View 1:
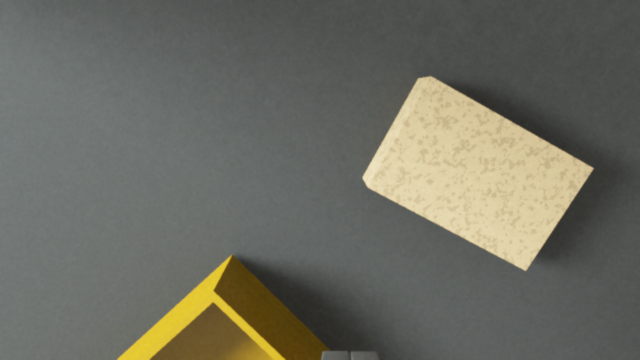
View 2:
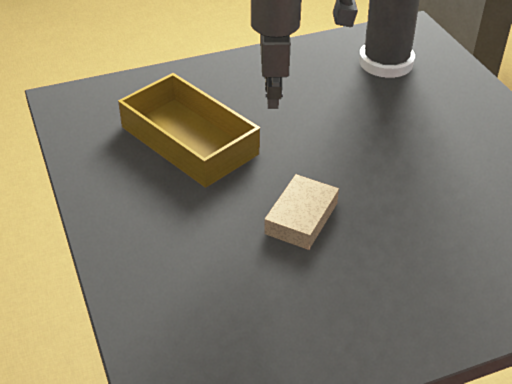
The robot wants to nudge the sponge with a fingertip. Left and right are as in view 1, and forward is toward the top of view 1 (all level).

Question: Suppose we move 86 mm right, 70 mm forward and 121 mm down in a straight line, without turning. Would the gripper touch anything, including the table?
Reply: Yes.
